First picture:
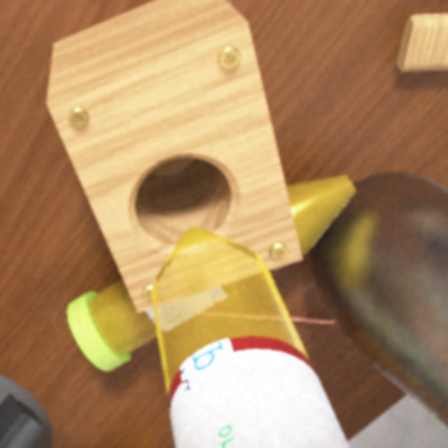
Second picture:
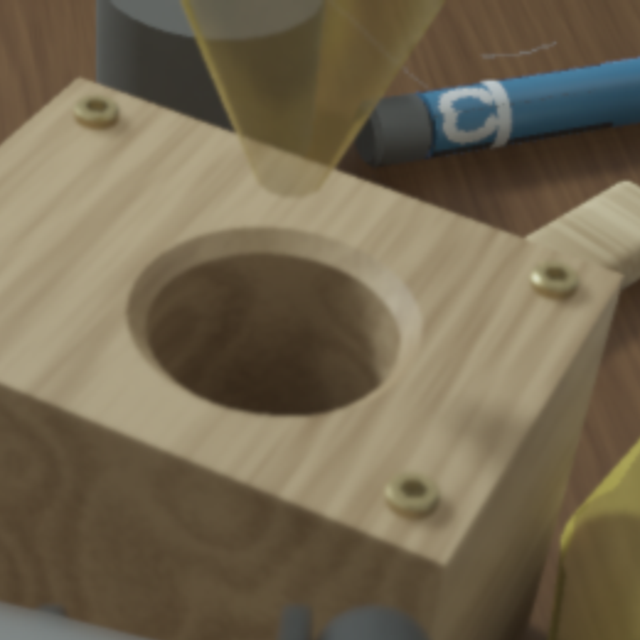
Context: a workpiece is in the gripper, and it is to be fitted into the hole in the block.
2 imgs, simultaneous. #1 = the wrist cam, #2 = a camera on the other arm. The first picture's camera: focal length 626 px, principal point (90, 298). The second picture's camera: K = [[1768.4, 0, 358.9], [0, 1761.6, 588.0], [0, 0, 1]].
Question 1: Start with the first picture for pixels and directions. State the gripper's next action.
It's lined up and straight, so slide it straight in.
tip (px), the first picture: (194, 238)
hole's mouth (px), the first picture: (184, 206)
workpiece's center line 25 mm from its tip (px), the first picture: (214, 303)
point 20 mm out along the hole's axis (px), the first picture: (196, 248)
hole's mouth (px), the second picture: (275, 316)
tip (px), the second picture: (289, 177)
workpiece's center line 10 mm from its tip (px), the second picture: (298, 77)
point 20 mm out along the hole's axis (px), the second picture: (291, 135)
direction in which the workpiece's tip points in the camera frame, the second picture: [-0.11, 0.67, 0.74]
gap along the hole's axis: 15.6 mm
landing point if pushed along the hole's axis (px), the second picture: (277, 315)
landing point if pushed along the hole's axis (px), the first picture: (185, 206)
